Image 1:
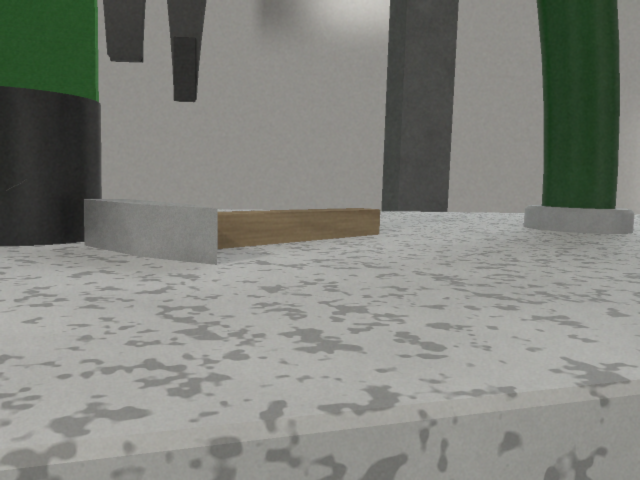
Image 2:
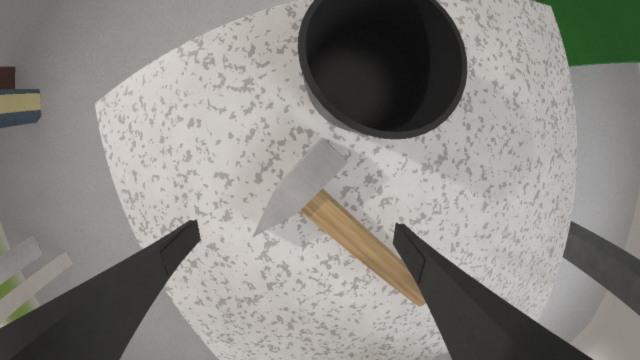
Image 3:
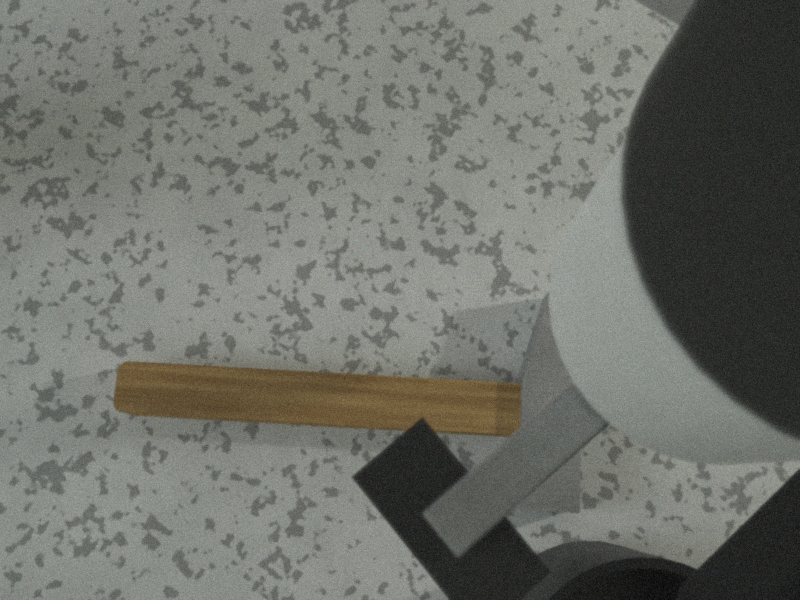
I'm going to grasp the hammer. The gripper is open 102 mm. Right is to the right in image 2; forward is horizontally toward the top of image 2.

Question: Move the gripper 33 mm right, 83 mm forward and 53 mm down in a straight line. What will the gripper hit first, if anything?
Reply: The mug
